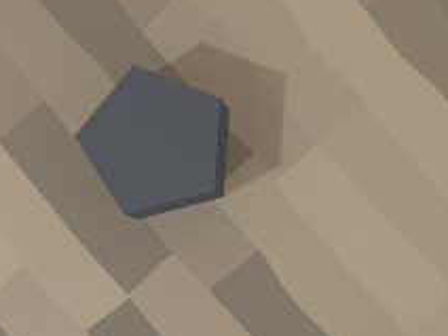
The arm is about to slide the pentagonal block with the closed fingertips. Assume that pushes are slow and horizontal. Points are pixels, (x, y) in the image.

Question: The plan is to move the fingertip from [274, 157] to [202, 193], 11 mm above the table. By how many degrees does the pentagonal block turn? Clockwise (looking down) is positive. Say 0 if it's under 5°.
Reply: 30
